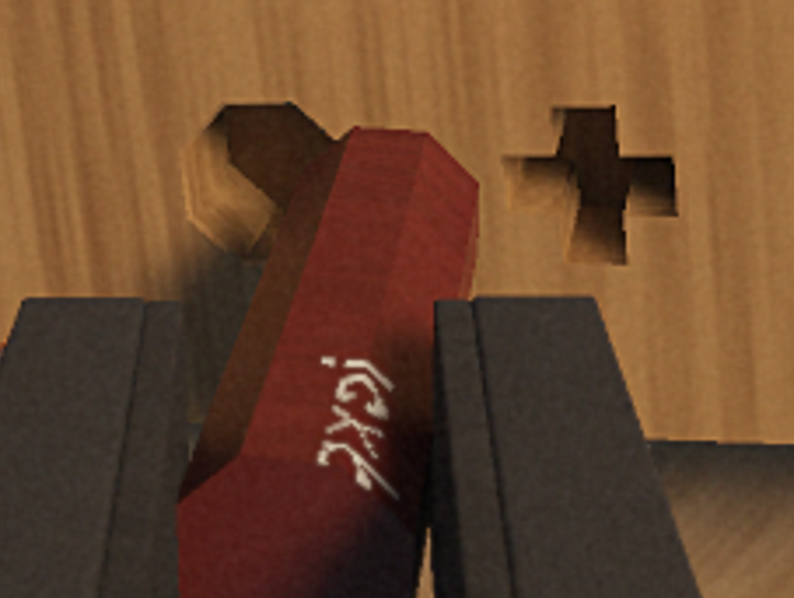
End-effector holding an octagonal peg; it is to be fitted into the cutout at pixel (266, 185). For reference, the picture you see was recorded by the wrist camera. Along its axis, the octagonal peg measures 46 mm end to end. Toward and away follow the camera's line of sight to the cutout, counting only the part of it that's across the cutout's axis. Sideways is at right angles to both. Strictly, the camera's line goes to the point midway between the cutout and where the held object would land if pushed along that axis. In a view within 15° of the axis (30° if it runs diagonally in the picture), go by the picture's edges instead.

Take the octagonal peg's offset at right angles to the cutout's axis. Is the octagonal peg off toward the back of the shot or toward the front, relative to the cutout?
Toward the front

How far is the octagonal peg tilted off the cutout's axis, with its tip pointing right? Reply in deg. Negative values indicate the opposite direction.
-5

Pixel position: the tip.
(389, 210)

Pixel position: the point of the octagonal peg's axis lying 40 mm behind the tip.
(309, 501)

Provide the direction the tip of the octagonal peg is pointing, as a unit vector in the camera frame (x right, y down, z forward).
[0.17, -0.28, 0.94]

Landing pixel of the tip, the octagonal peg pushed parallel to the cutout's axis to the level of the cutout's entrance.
(409, 169)
